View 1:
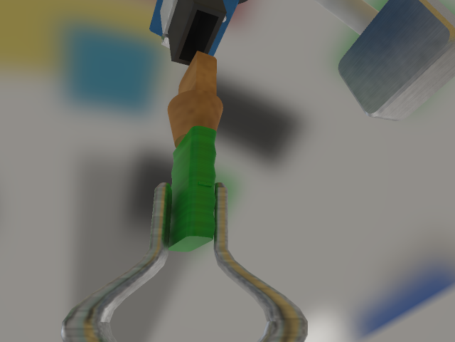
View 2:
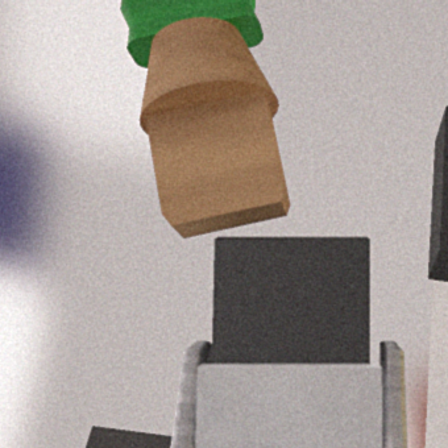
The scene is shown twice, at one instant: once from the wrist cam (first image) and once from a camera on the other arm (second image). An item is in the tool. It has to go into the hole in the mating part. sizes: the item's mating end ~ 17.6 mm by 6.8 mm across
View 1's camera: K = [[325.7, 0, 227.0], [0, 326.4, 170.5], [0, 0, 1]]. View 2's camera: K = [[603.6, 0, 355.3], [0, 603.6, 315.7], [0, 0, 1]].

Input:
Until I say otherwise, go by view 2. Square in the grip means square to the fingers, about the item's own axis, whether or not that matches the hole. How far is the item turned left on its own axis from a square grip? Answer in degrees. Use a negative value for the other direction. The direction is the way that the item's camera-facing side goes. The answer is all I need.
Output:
26.2
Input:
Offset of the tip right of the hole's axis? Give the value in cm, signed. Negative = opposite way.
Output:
-0.96
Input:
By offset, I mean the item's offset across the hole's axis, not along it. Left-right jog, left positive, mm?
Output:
-9.6 mm
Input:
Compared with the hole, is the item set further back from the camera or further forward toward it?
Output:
Further forward
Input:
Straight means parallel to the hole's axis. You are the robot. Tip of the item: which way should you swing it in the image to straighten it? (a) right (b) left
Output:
b
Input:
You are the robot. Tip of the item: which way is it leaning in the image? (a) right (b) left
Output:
a
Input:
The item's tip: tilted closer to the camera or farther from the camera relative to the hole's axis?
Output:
closer
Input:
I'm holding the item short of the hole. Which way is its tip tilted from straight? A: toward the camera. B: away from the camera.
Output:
A
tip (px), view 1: (197, 69)
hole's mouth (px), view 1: (197, 38)
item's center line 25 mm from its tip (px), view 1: (194, 131)
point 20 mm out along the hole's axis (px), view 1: (206, 79)
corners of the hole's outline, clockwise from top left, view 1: (197, 9), (218, 17), (198, 64), (178, 58)
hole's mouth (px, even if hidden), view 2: (296, 244)
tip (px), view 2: (230, 220)
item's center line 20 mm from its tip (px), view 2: (207, 97)
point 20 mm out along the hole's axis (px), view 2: (297, 115)
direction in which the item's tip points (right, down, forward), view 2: [0.22, 0.96, -0.18]
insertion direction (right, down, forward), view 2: [0.00, 1.00, -0.10]
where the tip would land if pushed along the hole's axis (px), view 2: (230, 240)
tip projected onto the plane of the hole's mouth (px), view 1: (196, 63)
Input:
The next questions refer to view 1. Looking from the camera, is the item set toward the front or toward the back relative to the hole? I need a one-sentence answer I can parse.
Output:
It is set toward the back.
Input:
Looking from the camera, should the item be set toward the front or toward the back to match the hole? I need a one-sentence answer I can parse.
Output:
It should be set toward the front.
